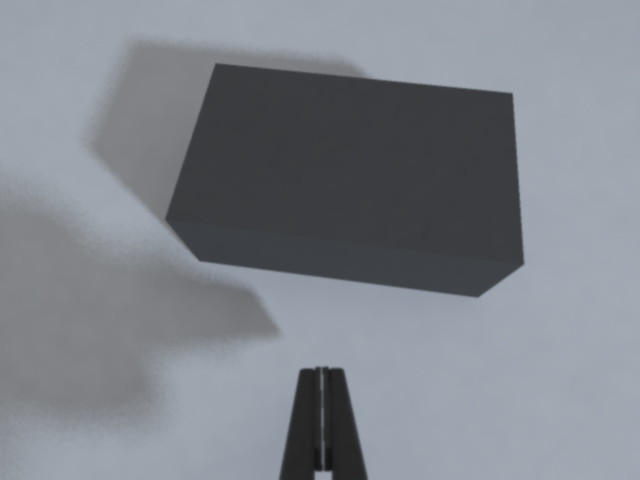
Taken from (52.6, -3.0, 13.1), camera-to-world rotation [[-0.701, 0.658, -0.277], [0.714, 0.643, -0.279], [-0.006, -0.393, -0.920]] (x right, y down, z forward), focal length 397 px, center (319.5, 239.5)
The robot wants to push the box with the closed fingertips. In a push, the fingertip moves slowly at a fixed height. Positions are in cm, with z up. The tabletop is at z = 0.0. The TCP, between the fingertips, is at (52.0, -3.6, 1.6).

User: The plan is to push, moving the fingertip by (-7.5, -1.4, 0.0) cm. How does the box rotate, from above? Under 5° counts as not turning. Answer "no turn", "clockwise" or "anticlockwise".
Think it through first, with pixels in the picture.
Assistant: The push goes from (321, 377) to (448, 178).
In the picture, it goes mostly up.
The center of mass is at (347, 181).
The push's line passes right of the center of mass.
Pushing up, right of the center of mass, turns it counterclockwise.
Answer: anticlockwise

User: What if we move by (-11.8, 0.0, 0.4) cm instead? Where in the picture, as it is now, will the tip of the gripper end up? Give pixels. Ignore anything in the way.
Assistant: (559, 120)
